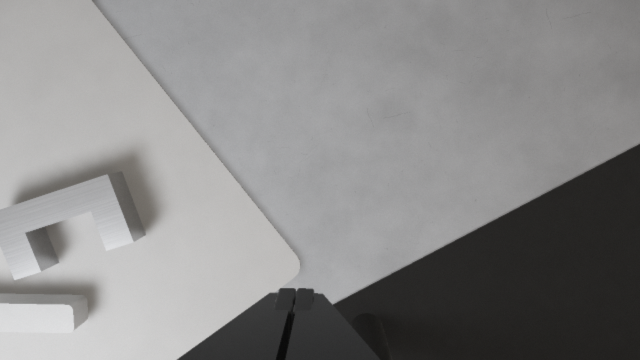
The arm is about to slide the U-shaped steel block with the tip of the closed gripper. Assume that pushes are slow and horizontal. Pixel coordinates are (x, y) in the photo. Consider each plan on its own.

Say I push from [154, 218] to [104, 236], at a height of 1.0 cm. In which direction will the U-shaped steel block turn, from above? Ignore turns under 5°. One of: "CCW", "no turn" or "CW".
CW

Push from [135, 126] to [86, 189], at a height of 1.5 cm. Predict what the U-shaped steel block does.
It slides, and turns clockwise by about 15° (seen from above).

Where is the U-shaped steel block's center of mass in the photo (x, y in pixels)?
[66, 218]
